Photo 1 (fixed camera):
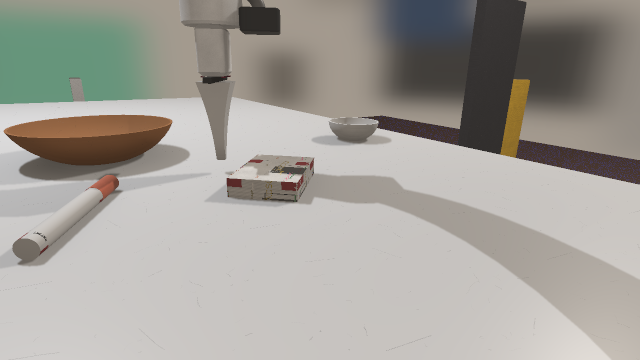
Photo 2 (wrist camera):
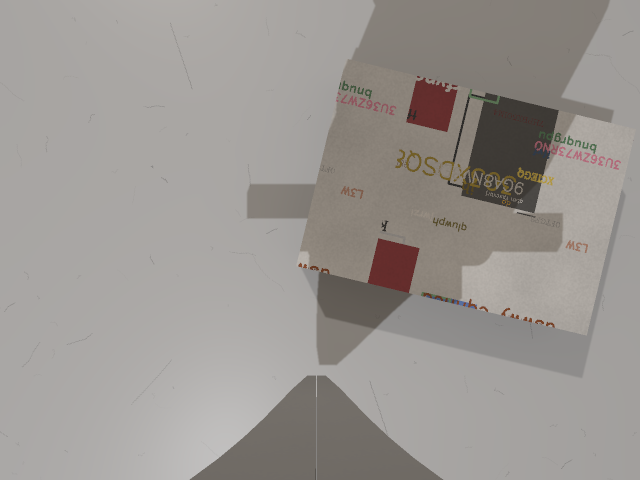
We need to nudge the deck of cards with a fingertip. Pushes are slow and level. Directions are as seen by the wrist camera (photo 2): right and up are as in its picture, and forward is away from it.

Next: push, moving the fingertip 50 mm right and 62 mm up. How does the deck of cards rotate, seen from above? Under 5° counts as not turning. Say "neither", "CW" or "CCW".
neither

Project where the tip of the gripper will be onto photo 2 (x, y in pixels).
[463, 206]

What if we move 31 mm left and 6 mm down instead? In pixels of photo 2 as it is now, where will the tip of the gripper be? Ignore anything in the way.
[223, 408]
